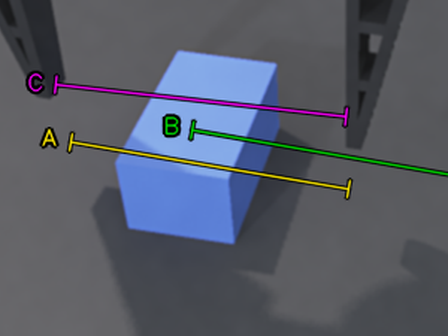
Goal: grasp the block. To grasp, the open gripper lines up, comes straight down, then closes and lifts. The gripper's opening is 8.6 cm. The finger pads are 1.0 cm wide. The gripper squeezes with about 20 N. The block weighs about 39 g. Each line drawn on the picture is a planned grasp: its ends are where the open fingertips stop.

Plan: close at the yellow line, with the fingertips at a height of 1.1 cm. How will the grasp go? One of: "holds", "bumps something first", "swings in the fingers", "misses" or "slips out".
holds
